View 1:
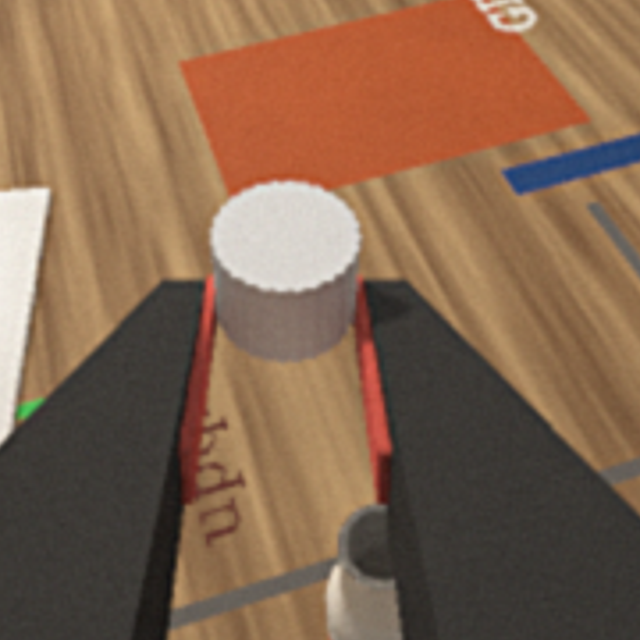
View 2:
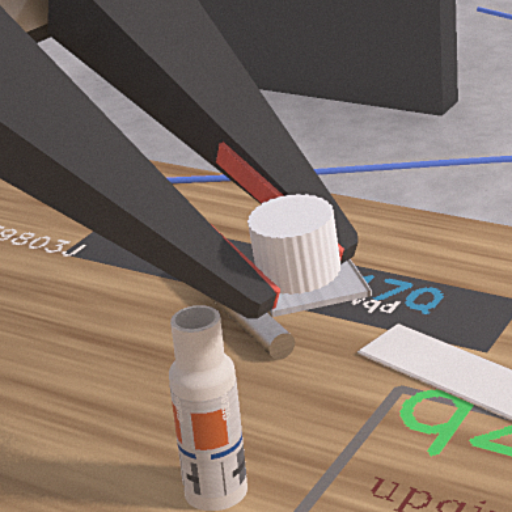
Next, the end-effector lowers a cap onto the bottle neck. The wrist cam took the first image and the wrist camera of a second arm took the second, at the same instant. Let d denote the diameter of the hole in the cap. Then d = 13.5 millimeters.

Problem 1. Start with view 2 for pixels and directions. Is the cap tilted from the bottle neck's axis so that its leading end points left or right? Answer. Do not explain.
right
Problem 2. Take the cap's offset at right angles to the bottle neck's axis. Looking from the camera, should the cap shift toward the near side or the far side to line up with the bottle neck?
Far side
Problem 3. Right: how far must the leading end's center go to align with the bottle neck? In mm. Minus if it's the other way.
-24
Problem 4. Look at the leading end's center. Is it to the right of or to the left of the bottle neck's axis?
right
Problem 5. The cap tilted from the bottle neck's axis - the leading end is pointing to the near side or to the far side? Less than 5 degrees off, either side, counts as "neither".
neither
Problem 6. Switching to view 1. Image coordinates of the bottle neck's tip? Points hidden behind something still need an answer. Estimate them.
x=383, y=544
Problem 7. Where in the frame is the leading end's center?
x=285, y=306
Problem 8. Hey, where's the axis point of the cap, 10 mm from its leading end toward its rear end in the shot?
x=285, y=255
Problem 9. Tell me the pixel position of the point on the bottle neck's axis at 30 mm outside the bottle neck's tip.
x=380, y=405
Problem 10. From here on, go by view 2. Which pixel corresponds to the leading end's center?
x=298, y=270
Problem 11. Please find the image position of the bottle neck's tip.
x=195, y=318
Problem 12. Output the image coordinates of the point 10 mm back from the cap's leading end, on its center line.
x=292, y=232
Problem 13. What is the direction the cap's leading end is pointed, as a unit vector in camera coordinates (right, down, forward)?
[0.13, 0.89, 0.45]
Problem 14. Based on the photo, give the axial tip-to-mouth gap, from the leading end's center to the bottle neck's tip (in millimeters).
17 mm
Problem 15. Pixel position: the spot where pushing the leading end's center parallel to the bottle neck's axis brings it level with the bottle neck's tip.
x=304, y=335
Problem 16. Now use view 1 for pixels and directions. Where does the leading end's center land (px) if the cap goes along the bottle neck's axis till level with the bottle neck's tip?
x=293, y=381
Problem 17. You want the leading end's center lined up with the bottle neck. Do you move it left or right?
right
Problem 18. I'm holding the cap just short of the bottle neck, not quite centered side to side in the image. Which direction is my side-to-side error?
Leftward.
